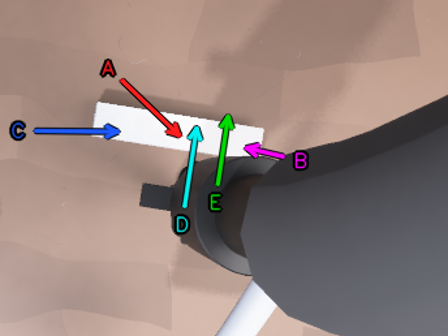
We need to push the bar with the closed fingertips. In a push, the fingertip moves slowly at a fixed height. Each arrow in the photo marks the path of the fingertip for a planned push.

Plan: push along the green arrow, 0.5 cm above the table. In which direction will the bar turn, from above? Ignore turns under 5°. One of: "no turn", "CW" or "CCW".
CCW
